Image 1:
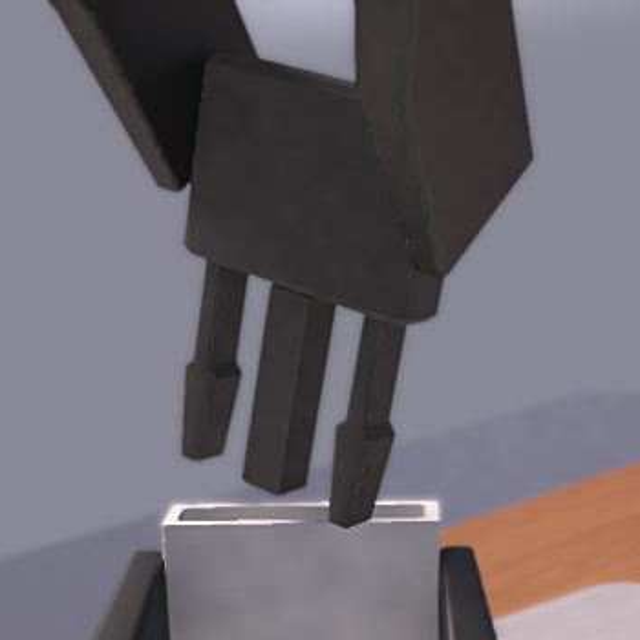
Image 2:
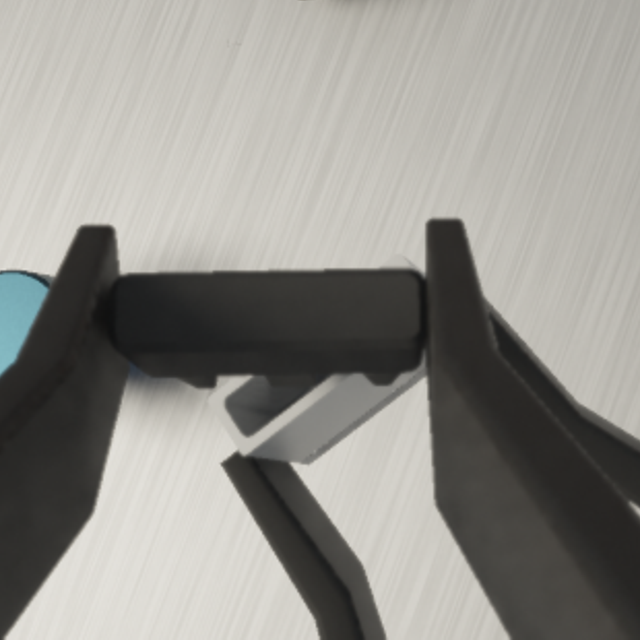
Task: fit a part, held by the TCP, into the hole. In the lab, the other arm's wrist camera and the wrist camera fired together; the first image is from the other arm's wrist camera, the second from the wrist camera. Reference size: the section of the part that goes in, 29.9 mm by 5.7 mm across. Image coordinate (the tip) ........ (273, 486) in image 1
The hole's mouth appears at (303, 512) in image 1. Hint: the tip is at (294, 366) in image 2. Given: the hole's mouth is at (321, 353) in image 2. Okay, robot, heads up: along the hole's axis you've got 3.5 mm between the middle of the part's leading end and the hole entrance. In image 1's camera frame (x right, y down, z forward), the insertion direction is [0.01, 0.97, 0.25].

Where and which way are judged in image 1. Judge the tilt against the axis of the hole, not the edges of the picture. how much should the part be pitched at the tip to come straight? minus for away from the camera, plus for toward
+7.6°

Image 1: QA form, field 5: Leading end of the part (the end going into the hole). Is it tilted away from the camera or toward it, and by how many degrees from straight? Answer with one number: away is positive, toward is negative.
7.6°

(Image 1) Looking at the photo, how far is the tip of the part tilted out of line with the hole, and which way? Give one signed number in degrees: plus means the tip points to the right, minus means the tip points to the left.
-10.4°

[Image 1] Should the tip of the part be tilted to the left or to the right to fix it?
The tip should be tilted to the right.

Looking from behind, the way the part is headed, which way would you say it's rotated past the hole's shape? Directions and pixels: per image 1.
Clockwise.

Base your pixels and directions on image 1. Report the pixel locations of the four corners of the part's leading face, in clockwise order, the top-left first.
(178, 454), (208, 447), (373, 518), (345, 529)

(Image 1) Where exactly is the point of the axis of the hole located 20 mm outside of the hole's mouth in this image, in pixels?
(298, 354)

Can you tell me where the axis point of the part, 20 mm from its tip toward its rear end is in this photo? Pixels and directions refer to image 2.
(285, 346)

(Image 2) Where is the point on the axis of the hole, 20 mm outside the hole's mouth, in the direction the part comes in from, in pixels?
(280, 335)

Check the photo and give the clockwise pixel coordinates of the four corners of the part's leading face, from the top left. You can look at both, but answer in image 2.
(195, 347), (392, 343), (393, 385), (194, 389)

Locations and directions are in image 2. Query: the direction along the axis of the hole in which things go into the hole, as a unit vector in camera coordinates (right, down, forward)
[0.22, 0.27, 0.94]

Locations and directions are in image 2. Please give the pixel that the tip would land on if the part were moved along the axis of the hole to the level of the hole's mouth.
(301, 368)

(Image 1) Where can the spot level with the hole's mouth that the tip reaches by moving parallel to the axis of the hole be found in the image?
(274, 512)

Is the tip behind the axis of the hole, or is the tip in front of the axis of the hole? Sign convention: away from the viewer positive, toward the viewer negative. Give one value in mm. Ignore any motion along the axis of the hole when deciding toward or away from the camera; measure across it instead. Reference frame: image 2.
+2.0

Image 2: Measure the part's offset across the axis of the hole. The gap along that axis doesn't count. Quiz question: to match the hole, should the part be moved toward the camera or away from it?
Toward it

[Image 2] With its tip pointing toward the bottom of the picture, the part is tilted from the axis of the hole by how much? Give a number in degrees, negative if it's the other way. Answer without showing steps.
+5.6

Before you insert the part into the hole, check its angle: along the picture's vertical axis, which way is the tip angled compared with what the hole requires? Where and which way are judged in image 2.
Down

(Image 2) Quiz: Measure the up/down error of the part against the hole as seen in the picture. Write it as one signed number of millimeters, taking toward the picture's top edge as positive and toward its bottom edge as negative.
-3.0 mm

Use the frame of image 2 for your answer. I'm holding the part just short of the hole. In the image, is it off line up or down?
down
